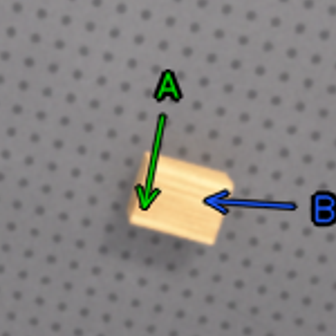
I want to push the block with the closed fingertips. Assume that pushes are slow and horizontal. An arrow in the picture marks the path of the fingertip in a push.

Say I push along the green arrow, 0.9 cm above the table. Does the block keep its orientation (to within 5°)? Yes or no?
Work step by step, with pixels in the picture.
The push goes from [162, 116] to [144, 206].
In the picture, it goes mostly down.
The center of mass is at [178, 197].
The push's line passes left of the center of mass.
Pushing down, left of the center of mass, turns it counterclockwise.
Answer: No
